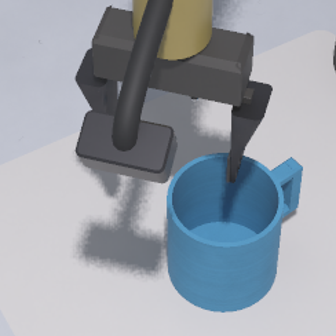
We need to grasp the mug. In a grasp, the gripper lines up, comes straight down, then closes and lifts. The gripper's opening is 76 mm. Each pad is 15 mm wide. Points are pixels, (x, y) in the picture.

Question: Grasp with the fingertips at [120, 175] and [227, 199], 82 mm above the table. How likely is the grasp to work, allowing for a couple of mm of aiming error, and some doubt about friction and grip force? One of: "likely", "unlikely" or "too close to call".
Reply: too close to call
